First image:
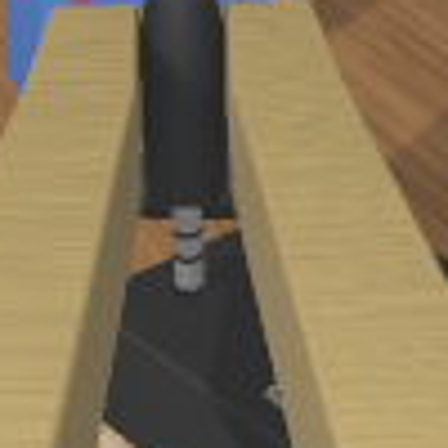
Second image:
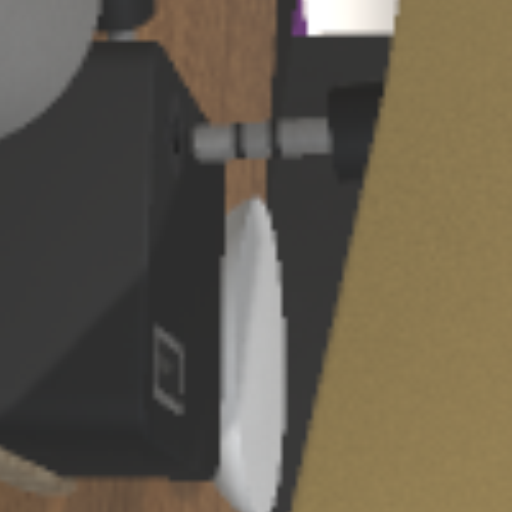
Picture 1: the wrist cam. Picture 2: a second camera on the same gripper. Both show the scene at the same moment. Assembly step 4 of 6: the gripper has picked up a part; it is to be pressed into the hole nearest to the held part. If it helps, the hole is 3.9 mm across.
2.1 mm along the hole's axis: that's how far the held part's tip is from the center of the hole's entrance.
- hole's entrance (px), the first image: (189, 290)
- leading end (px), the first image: (189, 284)
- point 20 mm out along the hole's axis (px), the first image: (196, 150)
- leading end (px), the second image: (194, 144)
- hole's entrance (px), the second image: (175, 135)
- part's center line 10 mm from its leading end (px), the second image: (295, 137)
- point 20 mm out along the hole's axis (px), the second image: (379, 131)
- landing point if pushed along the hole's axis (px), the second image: (172, 144)
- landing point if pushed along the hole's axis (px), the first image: (188, 298)
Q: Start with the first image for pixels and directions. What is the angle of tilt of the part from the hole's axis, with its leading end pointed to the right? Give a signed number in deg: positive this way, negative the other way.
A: 3.7
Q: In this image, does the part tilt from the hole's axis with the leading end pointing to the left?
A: no
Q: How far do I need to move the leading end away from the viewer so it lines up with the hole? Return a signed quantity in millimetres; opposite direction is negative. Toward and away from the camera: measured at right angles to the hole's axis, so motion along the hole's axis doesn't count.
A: 1.9
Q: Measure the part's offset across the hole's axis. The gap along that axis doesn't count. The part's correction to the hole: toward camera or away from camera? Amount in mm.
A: Away from camera, 1.9 mm.
